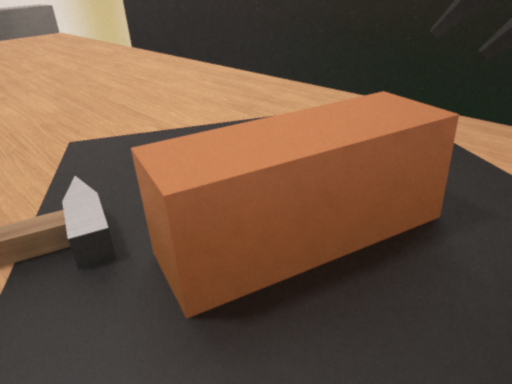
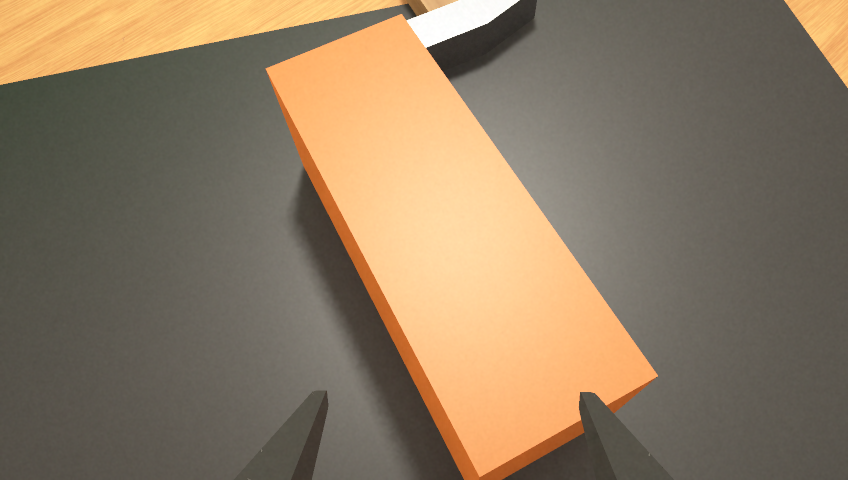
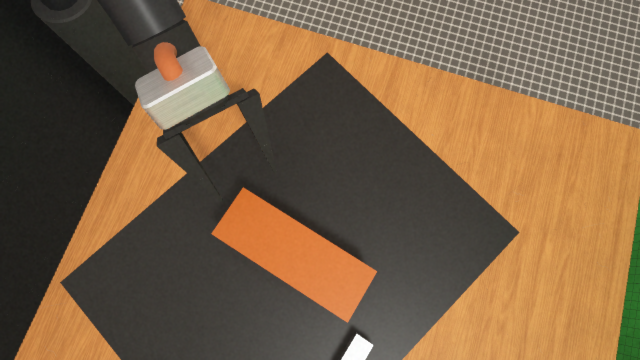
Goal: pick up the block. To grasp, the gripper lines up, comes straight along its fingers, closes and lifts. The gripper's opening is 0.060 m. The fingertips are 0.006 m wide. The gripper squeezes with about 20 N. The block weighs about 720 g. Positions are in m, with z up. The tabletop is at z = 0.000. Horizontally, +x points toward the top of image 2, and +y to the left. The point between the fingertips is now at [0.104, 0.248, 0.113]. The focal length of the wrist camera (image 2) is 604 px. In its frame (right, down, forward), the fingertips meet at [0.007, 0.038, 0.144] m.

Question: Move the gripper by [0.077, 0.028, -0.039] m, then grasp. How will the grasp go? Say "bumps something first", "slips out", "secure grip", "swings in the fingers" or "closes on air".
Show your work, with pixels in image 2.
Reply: Open fingertips: [285, 204] and [452, 203]
Their height above the table: 0.074 m
Way in: clear.
Between the pads: nothing. They close 0.001 m to the side of it.
Answer: closes on air

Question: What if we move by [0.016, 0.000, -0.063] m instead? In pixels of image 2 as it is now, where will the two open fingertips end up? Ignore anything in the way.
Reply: [364, 391] and [539, 392]

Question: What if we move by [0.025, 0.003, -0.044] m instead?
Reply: [349, 349] and [534, 350]
